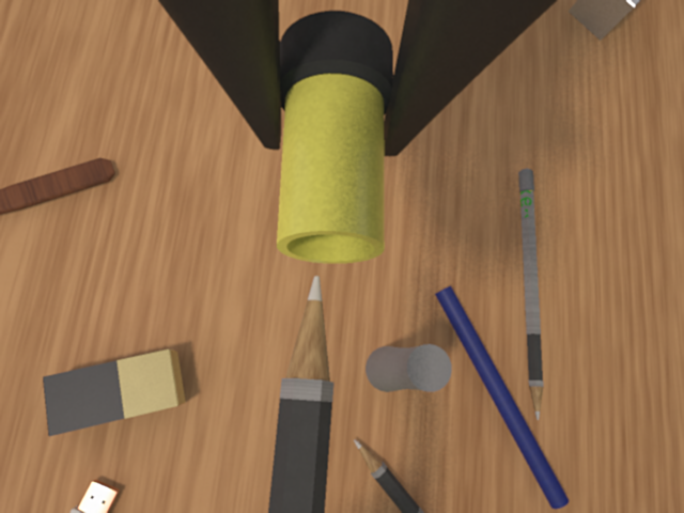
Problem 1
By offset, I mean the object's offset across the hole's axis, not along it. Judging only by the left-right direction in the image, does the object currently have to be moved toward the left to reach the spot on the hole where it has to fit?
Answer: No
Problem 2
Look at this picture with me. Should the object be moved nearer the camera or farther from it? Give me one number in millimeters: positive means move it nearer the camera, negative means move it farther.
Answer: +14.1 mm
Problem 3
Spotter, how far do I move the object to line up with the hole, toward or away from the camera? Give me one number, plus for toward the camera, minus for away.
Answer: +14.1 mm
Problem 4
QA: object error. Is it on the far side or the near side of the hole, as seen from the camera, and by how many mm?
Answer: Far side, 14.1 mm
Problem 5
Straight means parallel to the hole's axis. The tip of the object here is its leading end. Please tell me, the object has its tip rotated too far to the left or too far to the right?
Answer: Too far to the right.
